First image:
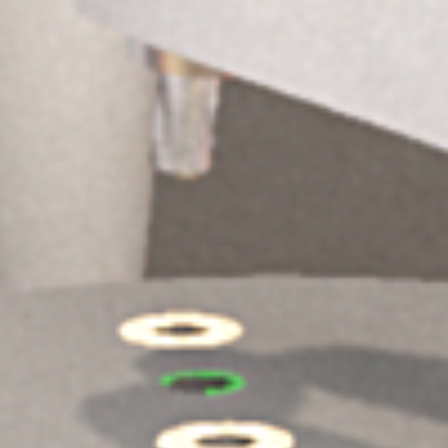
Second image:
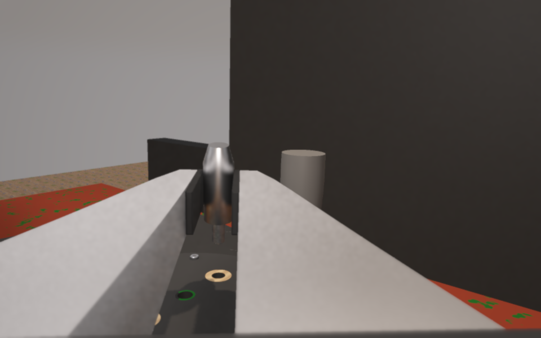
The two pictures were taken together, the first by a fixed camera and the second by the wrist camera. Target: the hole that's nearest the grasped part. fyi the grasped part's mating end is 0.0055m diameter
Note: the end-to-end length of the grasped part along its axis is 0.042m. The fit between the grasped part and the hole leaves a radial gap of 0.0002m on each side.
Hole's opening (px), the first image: (180, 330)
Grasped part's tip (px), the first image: (178, 172)
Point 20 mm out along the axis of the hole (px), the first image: (179, 119)
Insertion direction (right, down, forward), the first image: [0.00, 0.97, 0.24]
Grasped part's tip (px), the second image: (218, 241)
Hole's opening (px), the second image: (218, 275)
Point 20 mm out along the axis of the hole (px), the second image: (218, 230)
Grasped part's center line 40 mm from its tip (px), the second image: (218, 150)
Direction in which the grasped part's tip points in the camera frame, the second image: [-0.05, 0.94, 0.35]
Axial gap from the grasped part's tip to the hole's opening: 15.0 mm
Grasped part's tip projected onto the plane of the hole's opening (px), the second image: (218, 275)
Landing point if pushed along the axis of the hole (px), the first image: (179, 330)

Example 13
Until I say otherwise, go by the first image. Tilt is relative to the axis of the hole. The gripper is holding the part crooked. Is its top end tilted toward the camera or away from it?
toward

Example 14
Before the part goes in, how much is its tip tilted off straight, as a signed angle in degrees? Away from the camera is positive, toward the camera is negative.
+7°

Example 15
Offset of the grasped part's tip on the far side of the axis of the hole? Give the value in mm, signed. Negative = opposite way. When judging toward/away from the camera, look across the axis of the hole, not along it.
0.1

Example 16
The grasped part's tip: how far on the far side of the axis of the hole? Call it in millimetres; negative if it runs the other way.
0.1

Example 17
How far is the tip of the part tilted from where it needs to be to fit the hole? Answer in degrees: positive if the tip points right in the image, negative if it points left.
-6°

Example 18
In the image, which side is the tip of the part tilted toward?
Left
